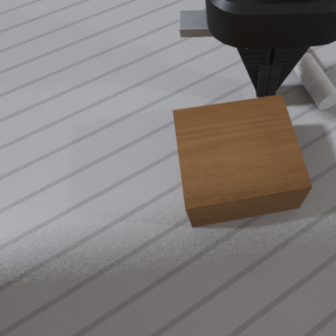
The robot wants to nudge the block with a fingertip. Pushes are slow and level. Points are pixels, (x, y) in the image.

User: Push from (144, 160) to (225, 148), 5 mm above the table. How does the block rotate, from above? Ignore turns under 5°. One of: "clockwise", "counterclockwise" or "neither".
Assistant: clockwise
